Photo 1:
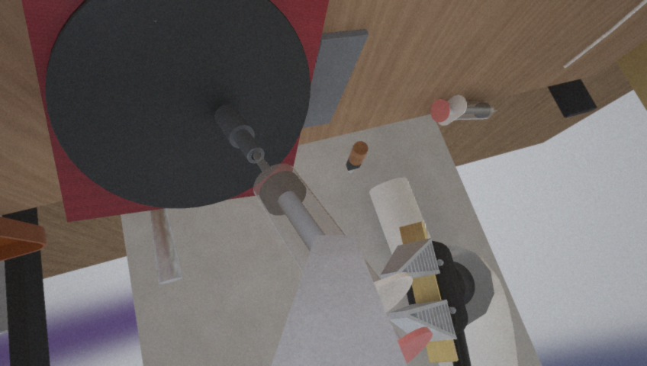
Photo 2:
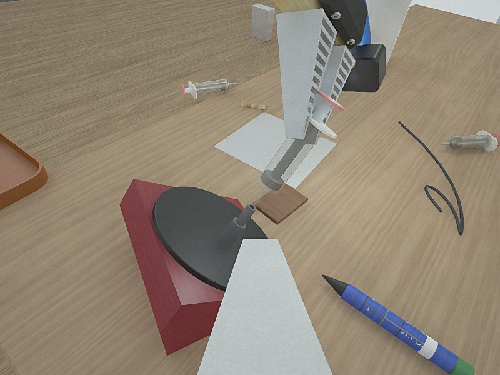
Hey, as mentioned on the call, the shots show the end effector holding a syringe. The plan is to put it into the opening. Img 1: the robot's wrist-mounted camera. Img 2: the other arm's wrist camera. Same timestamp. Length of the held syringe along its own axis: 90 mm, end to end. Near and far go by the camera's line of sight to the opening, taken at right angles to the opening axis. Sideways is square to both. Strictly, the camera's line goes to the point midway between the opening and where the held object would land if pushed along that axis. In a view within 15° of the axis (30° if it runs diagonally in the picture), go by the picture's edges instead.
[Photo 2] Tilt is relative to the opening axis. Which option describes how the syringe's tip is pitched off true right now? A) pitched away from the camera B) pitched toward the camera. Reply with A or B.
A
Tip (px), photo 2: [253, 205]
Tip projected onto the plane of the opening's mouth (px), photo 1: [255, 153]
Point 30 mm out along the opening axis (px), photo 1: [288, 199]
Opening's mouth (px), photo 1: [256, 156]
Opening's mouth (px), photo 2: [252, 207]
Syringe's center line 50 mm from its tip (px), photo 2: [292, 151]
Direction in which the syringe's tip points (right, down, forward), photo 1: [-0.50, -0.61, 0.62]
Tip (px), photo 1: [256, 154]
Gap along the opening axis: 1.0 mm
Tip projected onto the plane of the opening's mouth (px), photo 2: [252, 206]
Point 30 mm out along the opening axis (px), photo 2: [276, 175]
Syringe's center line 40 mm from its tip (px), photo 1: [302, 221]
